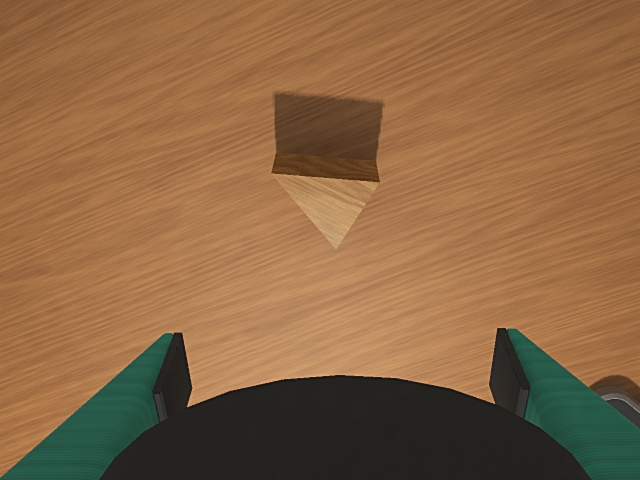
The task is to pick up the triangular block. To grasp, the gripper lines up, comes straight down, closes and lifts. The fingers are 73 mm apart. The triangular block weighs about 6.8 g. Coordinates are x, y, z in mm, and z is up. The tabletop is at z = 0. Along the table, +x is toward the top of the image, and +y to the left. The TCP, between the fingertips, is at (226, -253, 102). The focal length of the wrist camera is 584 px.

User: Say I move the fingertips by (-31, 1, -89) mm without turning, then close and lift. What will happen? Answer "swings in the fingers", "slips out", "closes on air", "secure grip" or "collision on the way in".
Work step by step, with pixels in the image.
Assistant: Open fingertips: (242, 272) and (425, 269)
Their height above the table: 12 mm
Way in: clear.
Between the pads: nothing. They close 6 mm to the side of it.
Answer: closes on air

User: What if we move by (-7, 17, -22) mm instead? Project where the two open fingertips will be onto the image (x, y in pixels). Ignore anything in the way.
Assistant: (148, 326) and (408, 322)

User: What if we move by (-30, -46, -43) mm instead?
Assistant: (364, 343) and (587, 340)

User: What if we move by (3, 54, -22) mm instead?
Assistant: (4, 295) and (271, 291)

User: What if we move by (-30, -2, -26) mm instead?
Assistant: (224, 379) and (464, 376)

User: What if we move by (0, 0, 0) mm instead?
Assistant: (186, 360) and (490, 356)

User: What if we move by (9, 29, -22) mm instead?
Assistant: (95, 277) and (368, 272)

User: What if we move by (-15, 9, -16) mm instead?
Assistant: (175, 362) and (438, 358)

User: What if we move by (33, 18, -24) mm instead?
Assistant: (121, 192) and (415, 186)
